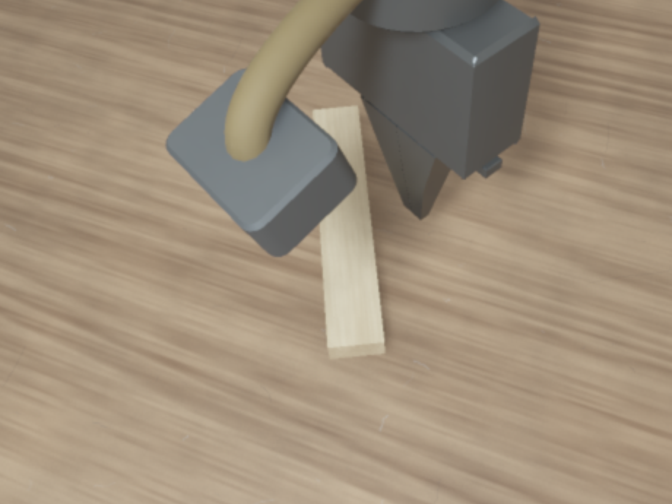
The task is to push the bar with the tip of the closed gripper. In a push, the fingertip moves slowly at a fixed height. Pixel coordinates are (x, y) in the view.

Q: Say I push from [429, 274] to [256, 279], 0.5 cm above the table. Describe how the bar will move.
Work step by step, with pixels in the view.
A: In the view, it goes mostly left.
The center of mass is at [345, 220].
The push's line passes below the center of mass.
Pushing left, below the center of mass, turns it clockwise.
Answer: It slides, and turns clockwise by about 45° (seen from above).
